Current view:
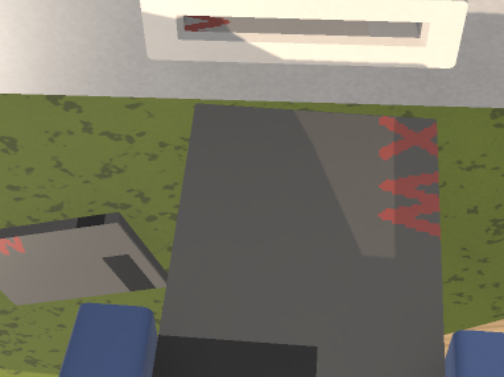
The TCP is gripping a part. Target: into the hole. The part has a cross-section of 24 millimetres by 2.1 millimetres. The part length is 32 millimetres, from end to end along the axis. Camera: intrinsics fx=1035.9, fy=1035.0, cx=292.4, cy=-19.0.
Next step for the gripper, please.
Tilt the part's tail end 3° right, pivoting on its leading end. Move the part 1.4 mm left and 3.9 mm to the near side. Then slide it straight in.
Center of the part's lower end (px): (315, 116)
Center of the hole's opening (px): (302, 31)
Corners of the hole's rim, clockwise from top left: (182, 19), (423, 26), (420, 42), (183, 35)
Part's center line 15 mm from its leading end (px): (306, 252)
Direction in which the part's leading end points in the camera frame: [0.07, -0.73, 0.68]
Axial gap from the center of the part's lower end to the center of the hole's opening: 7.8 mm
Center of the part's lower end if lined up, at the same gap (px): (301, 92)
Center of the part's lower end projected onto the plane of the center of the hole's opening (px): (315, 55)
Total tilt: 3°
